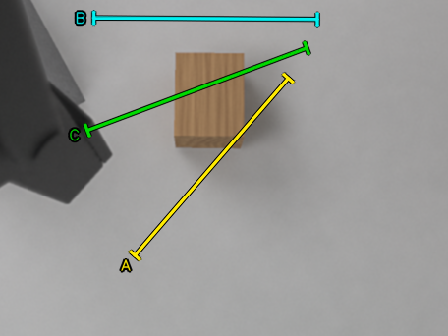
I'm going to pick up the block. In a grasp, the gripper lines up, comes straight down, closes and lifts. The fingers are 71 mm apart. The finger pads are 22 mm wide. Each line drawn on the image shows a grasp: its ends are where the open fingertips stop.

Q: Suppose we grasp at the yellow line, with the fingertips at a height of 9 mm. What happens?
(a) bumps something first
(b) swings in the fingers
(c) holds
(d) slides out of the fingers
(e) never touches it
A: d
